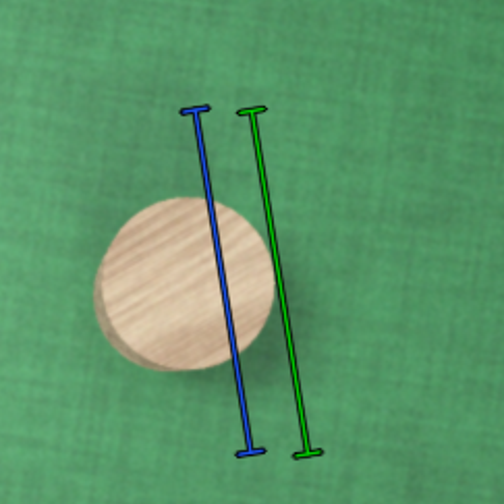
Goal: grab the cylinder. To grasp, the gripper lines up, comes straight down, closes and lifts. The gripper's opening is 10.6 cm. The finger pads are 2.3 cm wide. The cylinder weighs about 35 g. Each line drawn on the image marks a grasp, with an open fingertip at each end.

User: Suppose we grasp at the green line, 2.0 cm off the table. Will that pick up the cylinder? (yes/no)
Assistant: no
